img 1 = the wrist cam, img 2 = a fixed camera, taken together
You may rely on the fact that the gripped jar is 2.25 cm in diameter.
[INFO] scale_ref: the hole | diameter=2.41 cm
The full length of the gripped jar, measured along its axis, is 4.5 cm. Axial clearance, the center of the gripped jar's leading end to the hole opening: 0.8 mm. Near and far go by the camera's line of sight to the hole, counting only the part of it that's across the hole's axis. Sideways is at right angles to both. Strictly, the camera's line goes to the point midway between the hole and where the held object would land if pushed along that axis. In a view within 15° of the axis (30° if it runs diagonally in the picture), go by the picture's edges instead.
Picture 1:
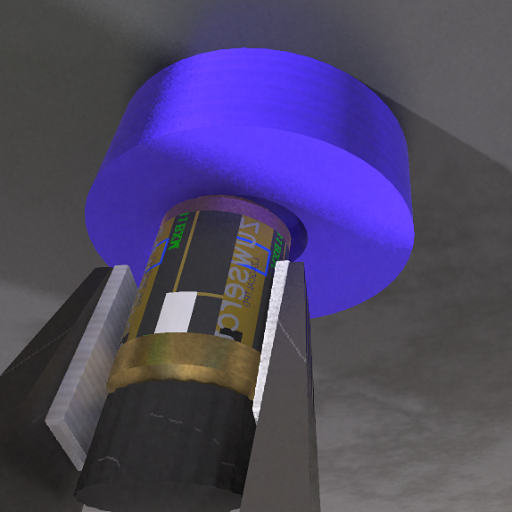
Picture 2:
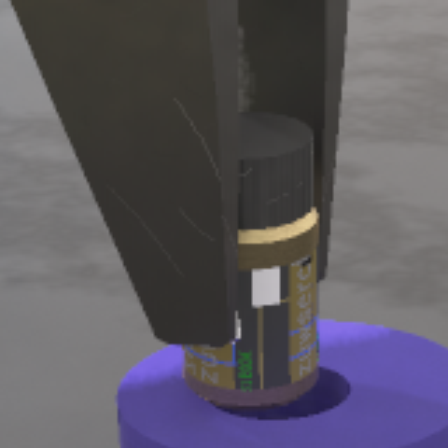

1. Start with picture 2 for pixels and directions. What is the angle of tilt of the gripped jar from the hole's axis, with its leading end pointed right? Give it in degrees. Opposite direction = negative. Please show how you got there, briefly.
Leading end at [251, 385]
30 mm back along its center line: [248, 220]
If it were straight, that would be at [243, 215]
The difference has a component of 4.4 px right
At about 6.18 px/mm, that's 4.4 / 6.18 = 0.7 mm
Its rear end leans asin(0.7 / 30) = 1° that way, so its leading end points left
=> -1
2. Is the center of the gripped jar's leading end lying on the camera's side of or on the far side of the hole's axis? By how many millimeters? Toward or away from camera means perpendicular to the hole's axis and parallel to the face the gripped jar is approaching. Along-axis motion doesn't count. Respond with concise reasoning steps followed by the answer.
Picture 2: leading end at [251, 385], hole at [279, 390]
Picture 1: leading end at [230, 226], hole at [243, 236]
Let g be the gap along the axis, d the offset away from picture 2's camera, and s the offset to the right in picture 2
s ≈ -4.6 mm
In picture 2 it looks 1.1 mm out along the axis: 0.92 g + 0.4 d = 1.1
In picture 1 it looks -1.6 mm out along the axis: 0.8 g - 0.43 d + 0.42 s = -1.6
Solving: g = 0.8 mm, d = 0.8 mm
=> 0.8 mm to the far side
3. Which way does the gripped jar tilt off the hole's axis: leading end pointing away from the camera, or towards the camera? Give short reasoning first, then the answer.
If it were straight, the gripped jar would be seen about 67° from end-on
It's seen about 63° from end-on
Its rear end leans 67 - 63 = 4° towards the camera, so its leading end points away from the camera
=> Away
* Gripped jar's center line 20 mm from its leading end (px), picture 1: [205, 327]
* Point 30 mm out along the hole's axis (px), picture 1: [215, 390]
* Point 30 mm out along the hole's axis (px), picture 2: [272, 221]
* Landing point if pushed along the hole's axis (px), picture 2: [251, 389]
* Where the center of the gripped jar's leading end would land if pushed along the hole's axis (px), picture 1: [231, 222]
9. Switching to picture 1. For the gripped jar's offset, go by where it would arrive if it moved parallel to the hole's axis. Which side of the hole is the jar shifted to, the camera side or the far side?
The camera side, 3.8 mm.
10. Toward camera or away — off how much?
3.8 mm toward the camera.
